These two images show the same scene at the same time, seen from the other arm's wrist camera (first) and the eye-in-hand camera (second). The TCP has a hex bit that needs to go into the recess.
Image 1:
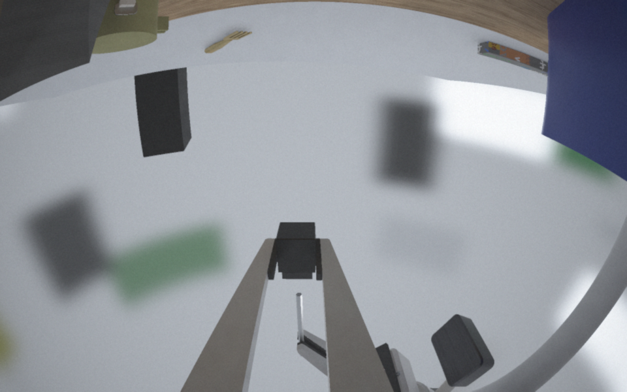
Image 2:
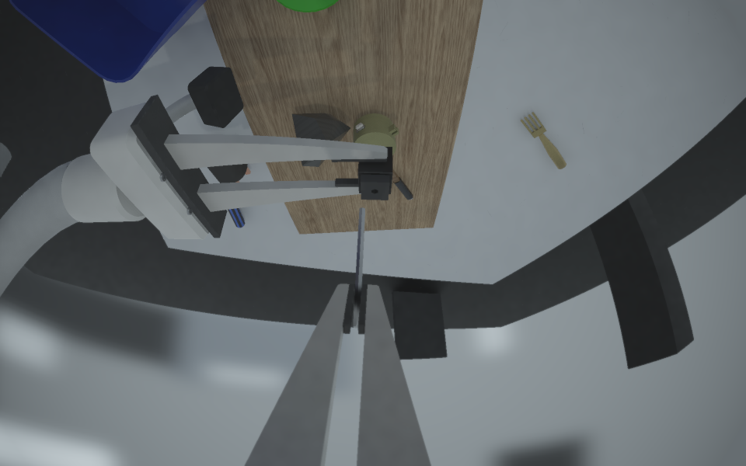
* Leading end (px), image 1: (299,294)
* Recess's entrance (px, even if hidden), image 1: (297,270)
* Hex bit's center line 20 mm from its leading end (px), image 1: (300,319)
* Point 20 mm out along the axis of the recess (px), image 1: (298,298)
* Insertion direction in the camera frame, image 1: [0.00, -0.94, -0.35]
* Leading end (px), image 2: (362,209)
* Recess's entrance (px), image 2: (374,191)
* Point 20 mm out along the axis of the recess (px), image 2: (373,225)
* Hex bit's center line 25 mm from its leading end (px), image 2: (359,255)
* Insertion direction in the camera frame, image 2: [0.03, -0.87, 0.49]
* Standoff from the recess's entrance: 11.3 mm
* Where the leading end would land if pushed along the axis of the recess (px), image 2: (363,190)
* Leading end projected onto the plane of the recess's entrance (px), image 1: (298,277)
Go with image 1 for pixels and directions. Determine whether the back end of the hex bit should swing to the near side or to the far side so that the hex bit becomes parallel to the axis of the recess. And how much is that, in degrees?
0 degrees
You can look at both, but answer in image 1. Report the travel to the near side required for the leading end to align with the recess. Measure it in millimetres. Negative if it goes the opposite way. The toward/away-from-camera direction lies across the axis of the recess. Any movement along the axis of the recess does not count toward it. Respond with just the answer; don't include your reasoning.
-5.8
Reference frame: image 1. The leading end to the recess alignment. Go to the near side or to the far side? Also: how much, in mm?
Far side, 5.8 mm
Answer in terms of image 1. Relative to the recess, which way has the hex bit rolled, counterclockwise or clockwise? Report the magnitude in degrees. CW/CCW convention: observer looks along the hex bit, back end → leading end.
Hard to tell from this view: somewhere between 17 degrees clockwise and 20 degrees counterclockwise. I'd look again from closer, or from another side.
